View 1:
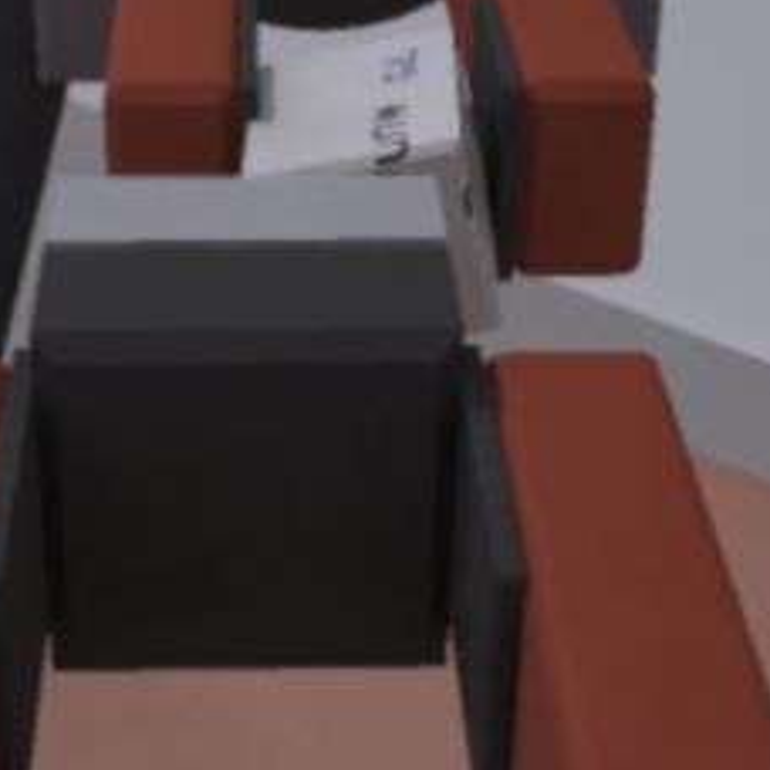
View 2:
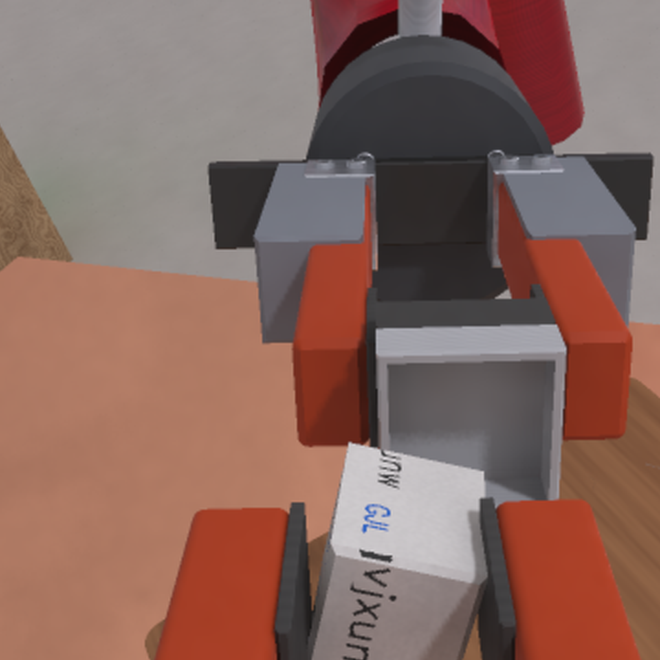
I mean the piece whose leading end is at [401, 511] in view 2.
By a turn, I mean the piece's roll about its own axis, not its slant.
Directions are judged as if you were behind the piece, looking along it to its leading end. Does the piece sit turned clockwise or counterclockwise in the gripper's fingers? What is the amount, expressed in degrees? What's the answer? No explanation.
14° clockwise
